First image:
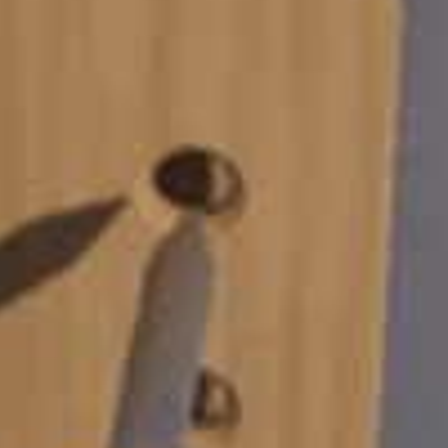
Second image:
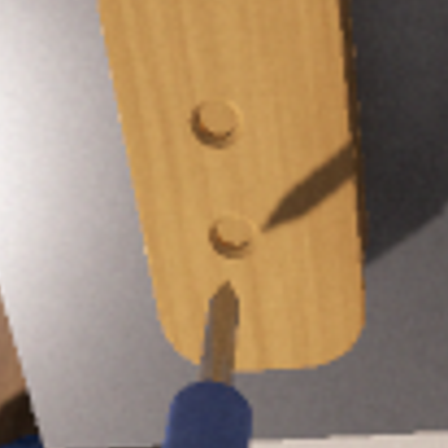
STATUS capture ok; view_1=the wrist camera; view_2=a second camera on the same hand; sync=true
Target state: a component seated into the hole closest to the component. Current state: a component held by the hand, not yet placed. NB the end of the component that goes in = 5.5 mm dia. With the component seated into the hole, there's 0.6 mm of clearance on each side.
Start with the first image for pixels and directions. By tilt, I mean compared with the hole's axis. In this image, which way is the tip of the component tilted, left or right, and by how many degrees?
Right, 1.9 degrees

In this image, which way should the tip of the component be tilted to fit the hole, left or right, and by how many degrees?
Left, 1.9 degrees

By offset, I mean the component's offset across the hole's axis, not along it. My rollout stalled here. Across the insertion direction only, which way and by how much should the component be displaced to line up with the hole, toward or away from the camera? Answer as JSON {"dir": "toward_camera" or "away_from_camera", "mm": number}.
{"dir": "away_from_camera", "mm": 3.8}

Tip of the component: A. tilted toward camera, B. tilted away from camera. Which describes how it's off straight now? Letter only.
A

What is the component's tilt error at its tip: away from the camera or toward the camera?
The tip is off by 2.1° toward the camera.
